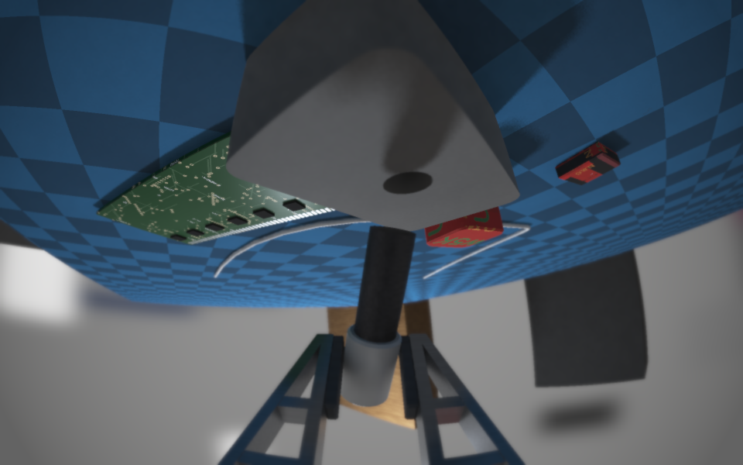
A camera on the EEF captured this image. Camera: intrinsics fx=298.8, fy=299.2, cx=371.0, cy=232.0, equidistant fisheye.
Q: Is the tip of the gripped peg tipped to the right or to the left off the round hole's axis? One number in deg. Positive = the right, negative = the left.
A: 17
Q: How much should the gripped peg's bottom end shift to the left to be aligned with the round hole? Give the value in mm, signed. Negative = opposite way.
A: -3.5
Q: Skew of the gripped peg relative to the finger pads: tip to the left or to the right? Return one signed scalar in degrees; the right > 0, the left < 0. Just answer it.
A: 9
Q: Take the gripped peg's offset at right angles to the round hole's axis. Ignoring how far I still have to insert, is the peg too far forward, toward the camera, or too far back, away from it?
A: It's too far back.
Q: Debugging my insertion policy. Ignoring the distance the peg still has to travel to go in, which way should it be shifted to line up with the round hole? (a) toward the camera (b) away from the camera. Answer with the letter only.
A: a
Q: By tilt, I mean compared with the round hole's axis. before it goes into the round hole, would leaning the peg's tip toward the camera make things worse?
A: yes
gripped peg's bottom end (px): (393, 230)
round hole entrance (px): (408, 183)
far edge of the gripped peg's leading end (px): (396, 228)
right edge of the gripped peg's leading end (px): (416, 234)
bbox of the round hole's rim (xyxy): [382, 171, 432, 194]
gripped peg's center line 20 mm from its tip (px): (374, 337)
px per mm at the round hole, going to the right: 5.8
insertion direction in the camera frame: [-0.09, -0.95, 0.29]
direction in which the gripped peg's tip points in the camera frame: [0.16, -0.98, -0.14]
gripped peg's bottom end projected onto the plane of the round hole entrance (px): (388, 188)
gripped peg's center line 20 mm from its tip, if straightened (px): (405, 352)
